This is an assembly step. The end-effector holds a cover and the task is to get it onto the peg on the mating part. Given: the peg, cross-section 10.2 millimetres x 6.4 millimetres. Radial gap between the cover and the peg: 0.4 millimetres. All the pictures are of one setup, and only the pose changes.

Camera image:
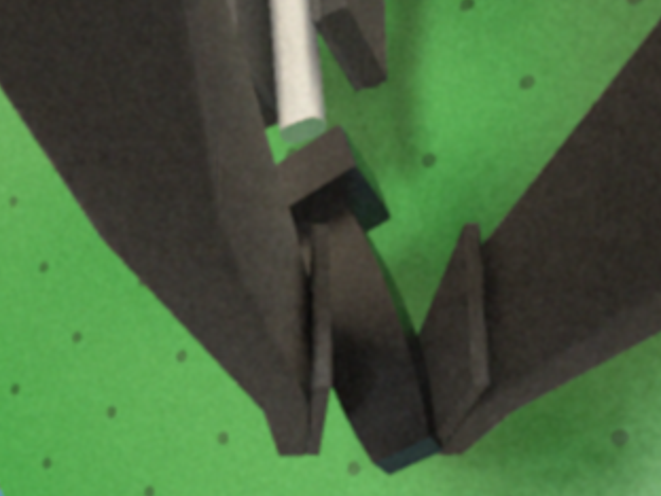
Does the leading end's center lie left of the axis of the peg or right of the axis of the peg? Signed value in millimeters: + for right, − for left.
0.9
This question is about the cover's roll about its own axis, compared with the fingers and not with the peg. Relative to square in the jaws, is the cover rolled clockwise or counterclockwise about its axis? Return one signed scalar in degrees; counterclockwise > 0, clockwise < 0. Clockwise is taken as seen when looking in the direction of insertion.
30
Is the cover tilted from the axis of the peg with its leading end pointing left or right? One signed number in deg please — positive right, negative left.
-11
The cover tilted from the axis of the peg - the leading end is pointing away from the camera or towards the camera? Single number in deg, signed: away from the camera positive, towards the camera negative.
10
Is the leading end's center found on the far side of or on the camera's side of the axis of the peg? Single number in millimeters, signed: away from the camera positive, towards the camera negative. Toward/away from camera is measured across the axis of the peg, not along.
-5.4
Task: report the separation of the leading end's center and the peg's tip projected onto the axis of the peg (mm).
16.0 mm

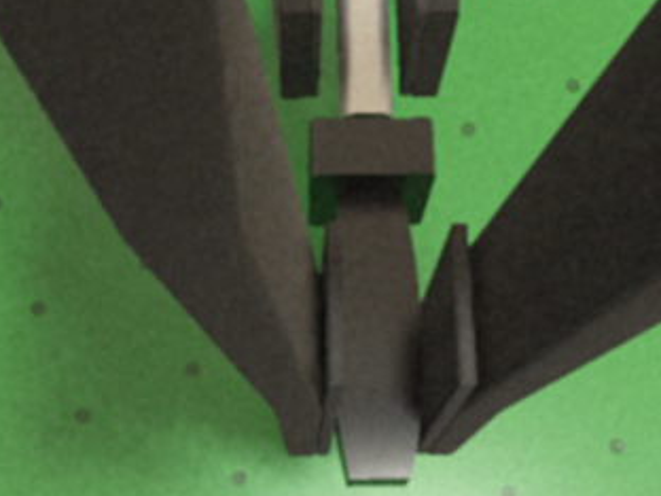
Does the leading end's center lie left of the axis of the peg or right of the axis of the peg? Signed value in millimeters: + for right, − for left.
0.0
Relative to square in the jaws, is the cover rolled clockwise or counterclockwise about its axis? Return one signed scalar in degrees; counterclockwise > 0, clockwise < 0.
0
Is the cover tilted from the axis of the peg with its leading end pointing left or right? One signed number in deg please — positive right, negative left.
0
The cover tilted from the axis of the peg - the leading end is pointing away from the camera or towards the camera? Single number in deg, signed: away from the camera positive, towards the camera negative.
0
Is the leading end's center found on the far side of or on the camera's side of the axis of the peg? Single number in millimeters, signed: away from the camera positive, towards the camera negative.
0.0
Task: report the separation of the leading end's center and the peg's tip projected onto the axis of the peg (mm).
5.0 mm
